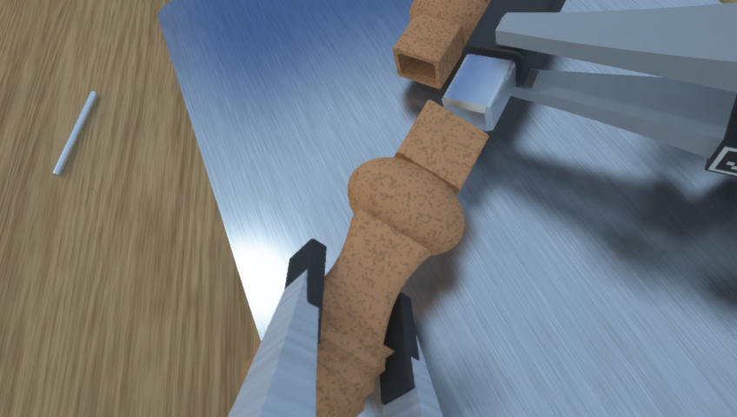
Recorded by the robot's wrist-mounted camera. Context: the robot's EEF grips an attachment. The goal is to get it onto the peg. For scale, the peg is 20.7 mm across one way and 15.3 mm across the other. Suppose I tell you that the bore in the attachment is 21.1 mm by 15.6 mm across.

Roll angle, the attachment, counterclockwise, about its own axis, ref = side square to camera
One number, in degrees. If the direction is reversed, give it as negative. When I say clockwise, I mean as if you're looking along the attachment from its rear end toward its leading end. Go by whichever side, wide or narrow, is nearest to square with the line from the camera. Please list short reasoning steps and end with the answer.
Across its leading end, its midline runs from (421, 110) to (479, 145)
Square to the camera, that would run from (420, 112) to (480, 144)
So it's rolled about 5° clockwise
Answer: -5
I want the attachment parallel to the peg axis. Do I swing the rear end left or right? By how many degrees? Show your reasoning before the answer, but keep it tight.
Leading end at (450, 128)
50 mm back along its center line: (388, 236)
If it were straight, that would be at (390, 237)
The difference has a component of 2.1 px left
At about 2.78 px/mm, that's 2.1 / 2.78 = 0.8 mm
Its rear end leans asin(0.8 / 50) = 1° that way, so its leading end points right
Answer: 1° right
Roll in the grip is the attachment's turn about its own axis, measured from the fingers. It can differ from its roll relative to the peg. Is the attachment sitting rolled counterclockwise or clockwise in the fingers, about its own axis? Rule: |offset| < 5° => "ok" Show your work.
Across its leading end, its midline runs from (421, 110) to (479, 145)
Square in the fingers, that would run from (428, 106) to (470, 149)
So it's rolled about 25° counterclockwise
Answer: counterclockwise
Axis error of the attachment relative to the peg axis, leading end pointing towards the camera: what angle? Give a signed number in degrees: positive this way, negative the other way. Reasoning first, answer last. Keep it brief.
If it were straight, the attachment would be seen about 61° from end-on
It's seen about 60° from end-on
Its rear end leans 61 - 60 = 1° closer to the camera, so its leading end points farther from the camera
Answer: -1
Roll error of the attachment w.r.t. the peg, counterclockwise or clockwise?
clockwise
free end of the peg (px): (465, 117)
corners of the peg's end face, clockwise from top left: (444, 104), (484, 113), (486, 131), (448, 121)
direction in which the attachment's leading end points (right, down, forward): [0.49, -0.83, 0.26]
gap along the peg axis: 7.5 mm
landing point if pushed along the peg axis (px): (458, 113)
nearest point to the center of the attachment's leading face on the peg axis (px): (457, 133)
